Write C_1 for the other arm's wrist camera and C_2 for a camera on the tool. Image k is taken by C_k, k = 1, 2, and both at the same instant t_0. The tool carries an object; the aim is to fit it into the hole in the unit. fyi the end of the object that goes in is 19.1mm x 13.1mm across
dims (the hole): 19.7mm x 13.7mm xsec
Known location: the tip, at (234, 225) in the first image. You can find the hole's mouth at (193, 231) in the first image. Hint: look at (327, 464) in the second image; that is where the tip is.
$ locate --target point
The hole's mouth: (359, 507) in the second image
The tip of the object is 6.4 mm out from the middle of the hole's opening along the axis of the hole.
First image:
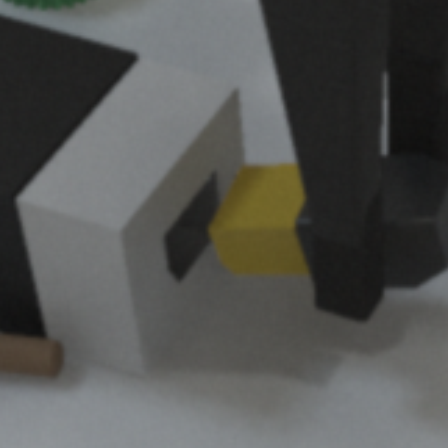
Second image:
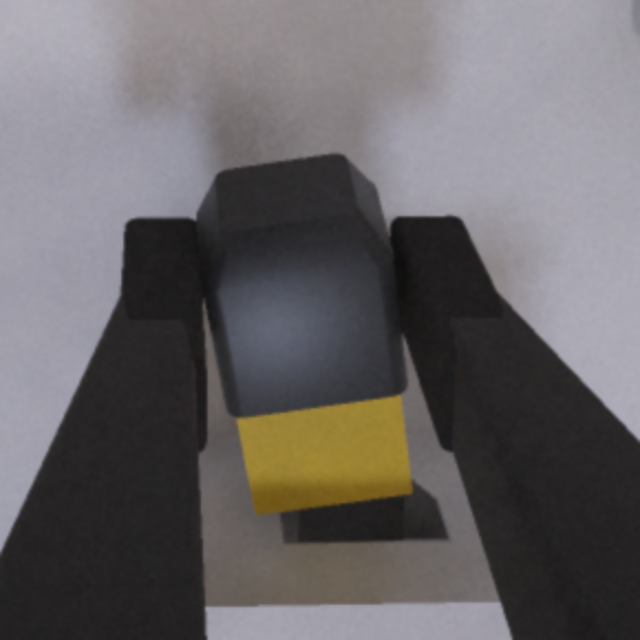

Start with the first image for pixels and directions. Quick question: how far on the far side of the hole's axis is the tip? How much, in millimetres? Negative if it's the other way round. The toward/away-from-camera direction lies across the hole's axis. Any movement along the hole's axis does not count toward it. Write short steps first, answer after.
The first image: tip at (234, 225), hole at (193, 231)
The second image: tip at (327, 464), hole at (359, 507)
Let g be the gap along the axis, d the offset away from the first image's camera, and s the offset downward in the first image
s ≈ -3.3 mm
In the first image it looks 6.9 mm out along the axis: 0.91 g + 0.41 d = 6.9
In the second image it looks -4.1 mm across the axis (right is positive): -0.8 d + 0.6 s = -4.1
Solving: g = 6.4 mm, d = 2.6 mm
So: 2.6
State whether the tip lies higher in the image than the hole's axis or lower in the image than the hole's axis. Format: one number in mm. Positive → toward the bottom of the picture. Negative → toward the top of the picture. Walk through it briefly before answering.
Tip at (234, 225), hole at (193, 231)
Gap along the axis ≈ 6.4 mm
Pushed straight in, it lands at (204, 215)
Its miss has a component of 17.8 px toward the top of the picture
Scale that way ≈ 5.42 px/mm
Offset = 17.8 / 5.42 = 3.3 mm
So: -3.3
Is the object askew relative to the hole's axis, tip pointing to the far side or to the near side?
far side
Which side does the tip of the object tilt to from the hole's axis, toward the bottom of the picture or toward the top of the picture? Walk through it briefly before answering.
Tip at (234, 225)
30 mm back along its center line: (387, 221)
If it were straight, that would be at (383, 270)
The difference has a component of 47.5 px toward the top of the picture
At about 5.58 px/mm, that's 47.5 / 5.58 = 8.5 mm
Its rear end leans asin(8.5 / 30) = 16° that way, so its tip points toward the bottom of the picture
So: down
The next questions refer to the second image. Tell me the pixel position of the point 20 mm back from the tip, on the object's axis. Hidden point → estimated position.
(308, 342)
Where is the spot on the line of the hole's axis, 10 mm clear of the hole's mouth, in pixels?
(361, 435)
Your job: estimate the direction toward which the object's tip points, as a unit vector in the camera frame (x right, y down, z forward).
[0.16, 0.87, 0.46]
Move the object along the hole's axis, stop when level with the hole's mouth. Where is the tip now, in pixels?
(326, 509)
